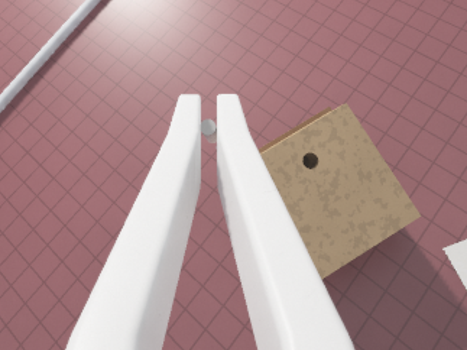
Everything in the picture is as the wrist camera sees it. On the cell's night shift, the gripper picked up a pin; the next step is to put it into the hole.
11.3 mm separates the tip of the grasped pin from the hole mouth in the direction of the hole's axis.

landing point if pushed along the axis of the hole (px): (212, 139)
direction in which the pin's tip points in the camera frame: [0.07, 0.22, 0.97]
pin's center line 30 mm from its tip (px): (209, 129)
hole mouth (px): (310, 160)
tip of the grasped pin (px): (212, 136)

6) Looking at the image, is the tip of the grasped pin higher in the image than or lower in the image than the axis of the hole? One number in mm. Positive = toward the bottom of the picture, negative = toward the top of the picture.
-8.1

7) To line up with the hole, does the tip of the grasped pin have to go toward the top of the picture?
no

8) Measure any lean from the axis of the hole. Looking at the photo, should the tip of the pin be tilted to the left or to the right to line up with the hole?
To the left.

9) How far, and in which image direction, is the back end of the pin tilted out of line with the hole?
3° to the left
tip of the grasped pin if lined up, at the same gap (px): (316, 159)
